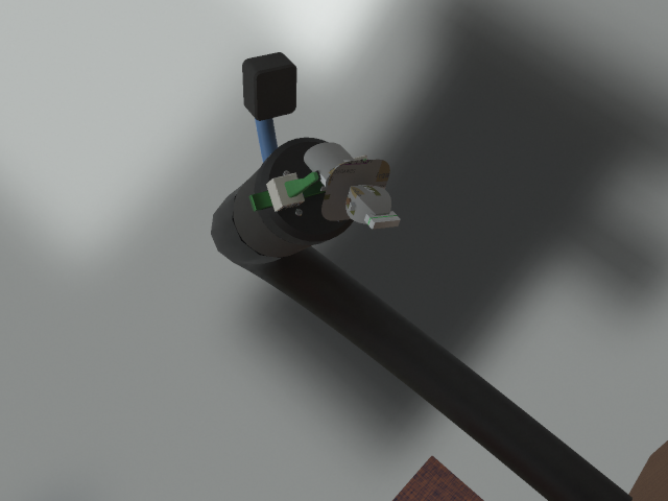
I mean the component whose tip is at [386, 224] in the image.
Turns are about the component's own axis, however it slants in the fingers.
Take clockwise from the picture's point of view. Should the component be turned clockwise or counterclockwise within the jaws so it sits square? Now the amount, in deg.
counterclockwise, 12°
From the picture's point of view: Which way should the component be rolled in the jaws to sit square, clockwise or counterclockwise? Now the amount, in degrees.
counterclockwise, 12°
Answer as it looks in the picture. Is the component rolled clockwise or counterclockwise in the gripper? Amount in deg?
clockwise, 12°
